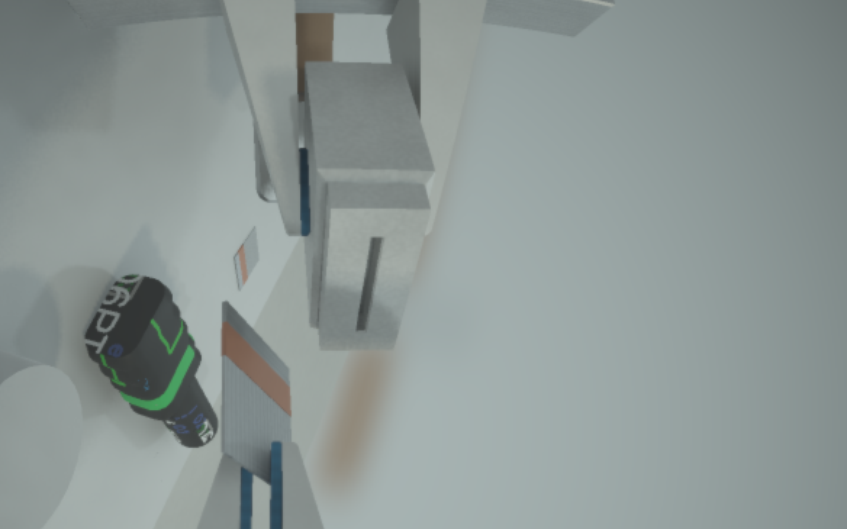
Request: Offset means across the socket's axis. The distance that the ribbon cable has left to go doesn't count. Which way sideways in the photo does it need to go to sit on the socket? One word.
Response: right

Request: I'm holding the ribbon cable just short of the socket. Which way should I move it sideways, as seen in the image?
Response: Right.

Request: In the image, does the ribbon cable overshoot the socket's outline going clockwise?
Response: No.

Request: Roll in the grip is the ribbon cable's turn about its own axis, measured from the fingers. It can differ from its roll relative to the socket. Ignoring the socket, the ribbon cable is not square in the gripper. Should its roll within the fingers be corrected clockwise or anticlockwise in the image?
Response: Clockwise

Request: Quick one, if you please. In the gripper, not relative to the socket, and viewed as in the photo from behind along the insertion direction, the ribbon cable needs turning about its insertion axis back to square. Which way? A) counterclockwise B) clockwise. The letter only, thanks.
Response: B

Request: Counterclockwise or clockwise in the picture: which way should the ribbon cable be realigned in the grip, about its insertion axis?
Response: clockwise

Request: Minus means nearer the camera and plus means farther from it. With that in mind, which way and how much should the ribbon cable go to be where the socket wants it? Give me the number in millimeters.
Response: -10.6 mm
